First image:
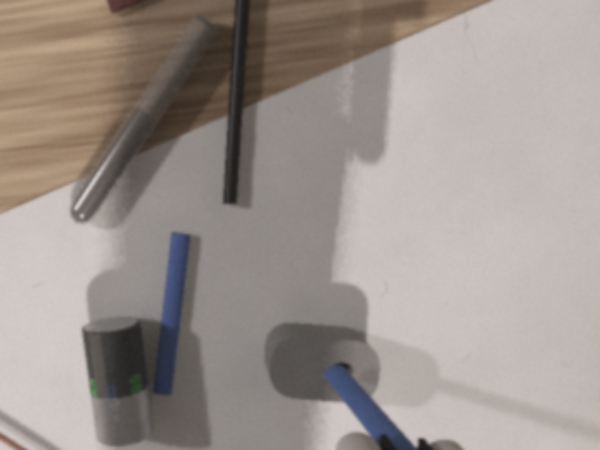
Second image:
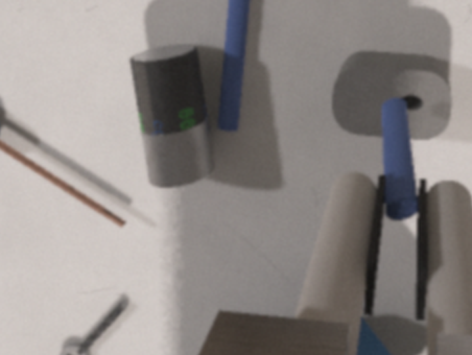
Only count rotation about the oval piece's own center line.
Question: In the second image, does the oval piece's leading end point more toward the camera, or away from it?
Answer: Away
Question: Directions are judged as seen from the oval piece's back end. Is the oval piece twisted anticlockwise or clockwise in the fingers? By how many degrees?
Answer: Anticlockwise, 18 degrees
